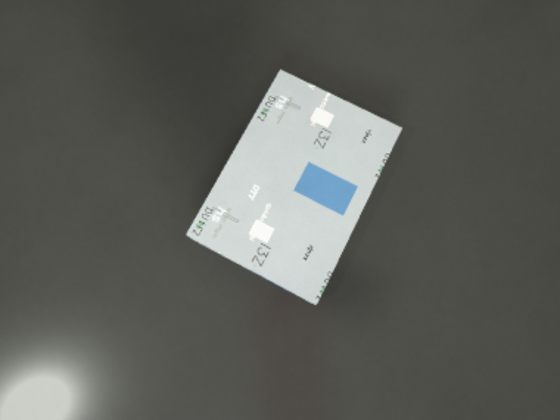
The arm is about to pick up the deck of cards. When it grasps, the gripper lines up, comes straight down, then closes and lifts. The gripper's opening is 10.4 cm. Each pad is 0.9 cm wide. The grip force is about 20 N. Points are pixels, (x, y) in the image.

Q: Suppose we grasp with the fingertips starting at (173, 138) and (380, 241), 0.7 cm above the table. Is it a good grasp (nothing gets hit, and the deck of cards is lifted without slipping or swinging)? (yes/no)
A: yes
